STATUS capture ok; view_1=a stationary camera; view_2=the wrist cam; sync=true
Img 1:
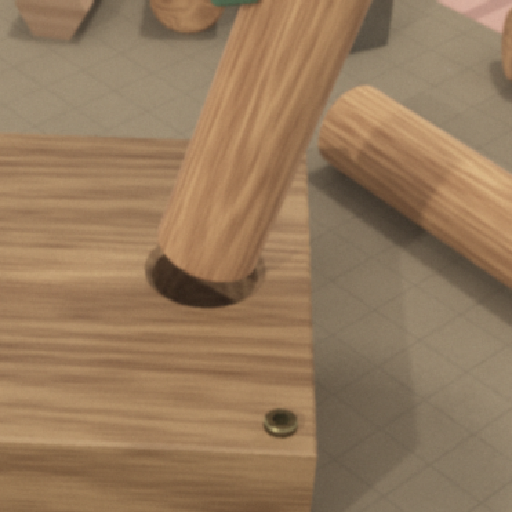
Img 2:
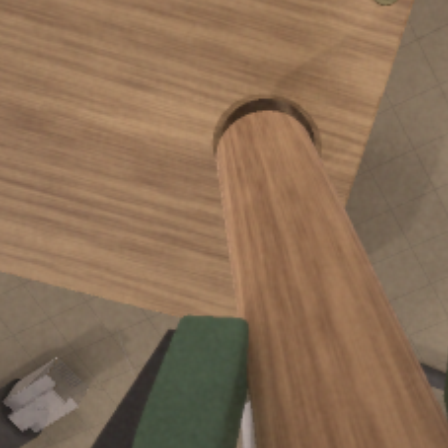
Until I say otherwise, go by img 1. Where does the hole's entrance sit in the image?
(205, 269)

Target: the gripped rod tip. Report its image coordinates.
(205, 250)

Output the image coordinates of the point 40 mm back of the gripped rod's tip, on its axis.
(285, 53)

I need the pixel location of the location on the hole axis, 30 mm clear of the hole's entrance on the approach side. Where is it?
(211, 120)

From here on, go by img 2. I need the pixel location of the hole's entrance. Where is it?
(267, 146)

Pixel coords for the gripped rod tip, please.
(264, 152)

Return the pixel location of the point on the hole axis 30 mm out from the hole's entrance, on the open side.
(241, 221)

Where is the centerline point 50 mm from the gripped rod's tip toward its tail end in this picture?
(324, 350)

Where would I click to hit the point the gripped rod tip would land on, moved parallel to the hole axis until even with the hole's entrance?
(267, 145)

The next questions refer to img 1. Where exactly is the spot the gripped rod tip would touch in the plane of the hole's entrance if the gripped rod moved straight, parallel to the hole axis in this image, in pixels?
(204, 268)

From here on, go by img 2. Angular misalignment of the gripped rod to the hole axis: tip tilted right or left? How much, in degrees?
Left, 16 deg

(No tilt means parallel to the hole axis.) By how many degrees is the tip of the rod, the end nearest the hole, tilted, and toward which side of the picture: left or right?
16° to the left
